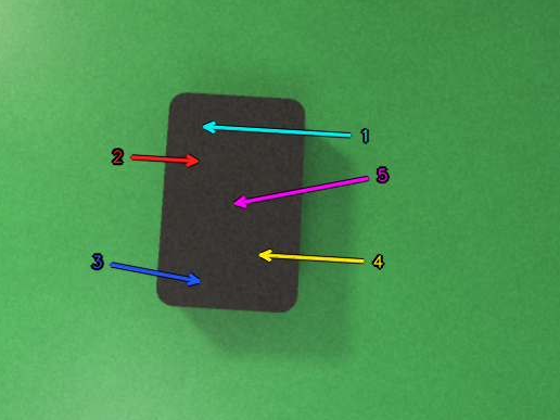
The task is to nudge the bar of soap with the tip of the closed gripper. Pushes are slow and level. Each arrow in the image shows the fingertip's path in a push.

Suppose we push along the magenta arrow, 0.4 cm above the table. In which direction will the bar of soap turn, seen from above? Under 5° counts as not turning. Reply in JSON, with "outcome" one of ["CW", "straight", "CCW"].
{"outcome": "straight"}
